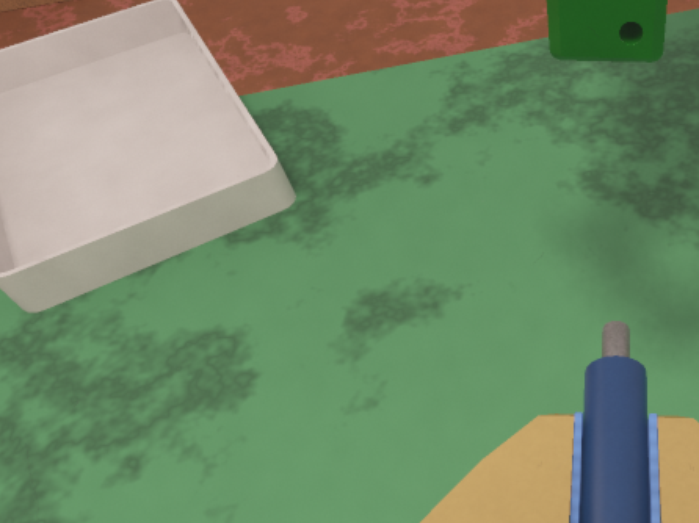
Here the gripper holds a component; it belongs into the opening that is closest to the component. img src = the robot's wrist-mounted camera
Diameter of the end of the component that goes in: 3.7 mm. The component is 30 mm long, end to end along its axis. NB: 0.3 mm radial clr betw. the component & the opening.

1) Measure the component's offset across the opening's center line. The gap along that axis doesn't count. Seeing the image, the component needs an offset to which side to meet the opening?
The right
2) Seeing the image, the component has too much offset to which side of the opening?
The left
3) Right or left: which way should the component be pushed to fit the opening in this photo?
It should be pushed to the right.
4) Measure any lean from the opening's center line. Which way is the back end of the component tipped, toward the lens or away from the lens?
Toward the lens
